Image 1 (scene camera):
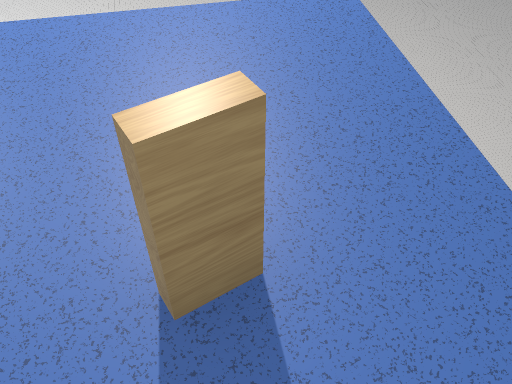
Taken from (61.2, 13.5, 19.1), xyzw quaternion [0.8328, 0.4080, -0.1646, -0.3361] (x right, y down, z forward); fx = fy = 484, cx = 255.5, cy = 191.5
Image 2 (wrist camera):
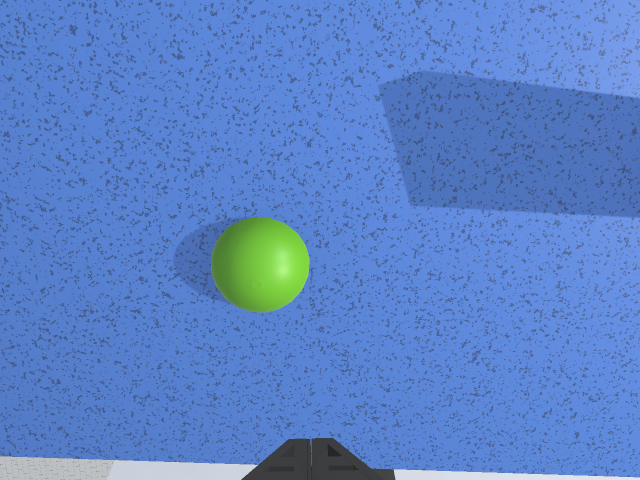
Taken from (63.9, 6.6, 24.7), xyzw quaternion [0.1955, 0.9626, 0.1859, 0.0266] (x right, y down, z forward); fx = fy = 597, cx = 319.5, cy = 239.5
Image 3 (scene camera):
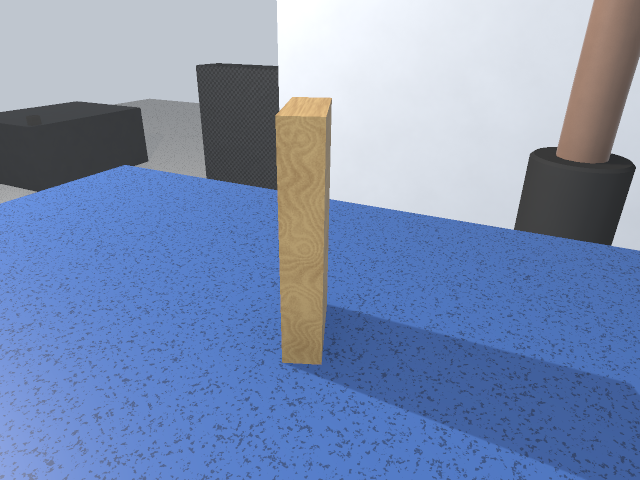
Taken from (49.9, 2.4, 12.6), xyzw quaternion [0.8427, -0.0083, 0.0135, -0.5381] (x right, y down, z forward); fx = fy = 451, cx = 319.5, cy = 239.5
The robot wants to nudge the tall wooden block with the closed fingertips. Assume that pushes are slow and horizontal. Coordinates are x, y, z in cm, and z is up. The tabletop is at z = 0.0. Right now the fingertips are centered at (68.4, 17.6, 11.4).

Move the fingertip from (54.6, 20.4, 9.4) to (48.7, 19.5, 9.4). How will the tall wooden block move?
It starts to tip over.
